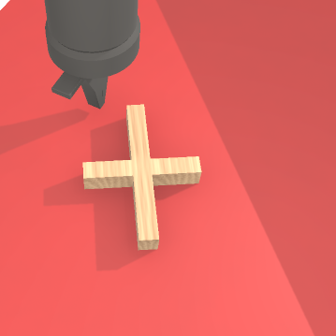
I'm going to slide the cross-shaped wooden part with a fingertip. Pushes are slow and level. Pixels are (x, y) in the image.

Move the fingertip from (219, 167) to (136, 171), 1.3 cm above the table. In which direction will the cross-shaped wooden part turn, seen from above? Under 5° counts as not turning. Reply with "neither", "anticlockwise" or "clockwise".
neither
